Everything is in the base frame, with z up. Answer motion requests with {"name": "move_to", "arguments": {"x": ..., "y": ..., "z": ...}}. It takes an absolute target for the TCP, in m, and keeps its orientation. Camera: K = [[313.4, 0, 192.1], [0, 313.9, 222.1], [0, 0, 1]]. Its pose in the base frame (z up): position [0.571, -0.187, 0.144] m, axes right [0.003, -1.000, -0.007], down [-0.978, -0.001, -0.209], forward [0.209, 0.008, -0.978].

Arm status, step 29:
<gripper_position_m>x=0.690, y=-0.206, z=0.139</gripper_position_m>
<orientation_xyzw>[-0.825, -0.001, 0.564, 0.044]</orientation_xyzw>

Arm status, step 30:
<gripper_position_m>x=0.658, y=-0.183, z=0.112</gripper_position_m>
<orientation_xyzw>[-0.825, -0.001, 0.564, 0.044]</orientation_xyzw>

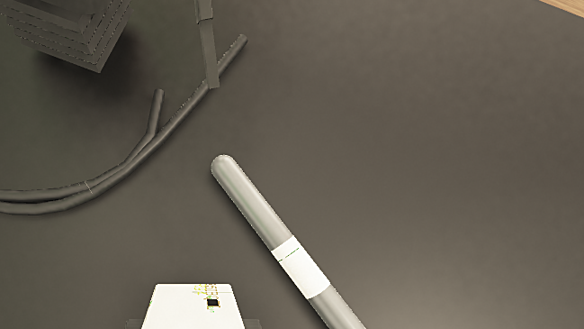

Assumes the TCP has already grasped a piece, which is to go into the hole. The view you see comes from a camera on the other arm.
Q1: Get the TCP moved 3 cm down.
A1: {"name": "move_to", "arguments": {"x": 0.658, "y": -0.183, "z": 0.082}}
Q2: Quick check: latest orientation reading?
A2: [-0.825, -0.001, 0.564, 0.044]
